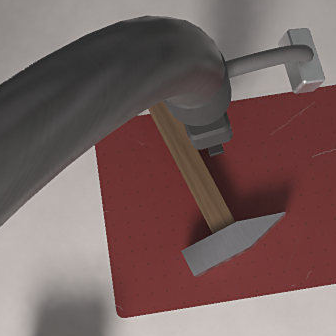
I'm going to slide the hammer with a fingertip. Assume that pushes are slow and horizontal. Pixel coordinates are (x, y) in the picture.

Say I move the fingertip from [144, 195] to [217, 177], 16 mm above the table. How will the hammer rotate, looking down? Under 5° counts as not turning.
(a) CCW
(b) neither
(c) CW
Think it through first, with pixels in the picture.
In the picture, it goes mostly right.
The center of mass is at [224, 235].
The push's line passes above the center of mass.
Pushing right, above the center of mass, turns it clockwise.
Answer: c
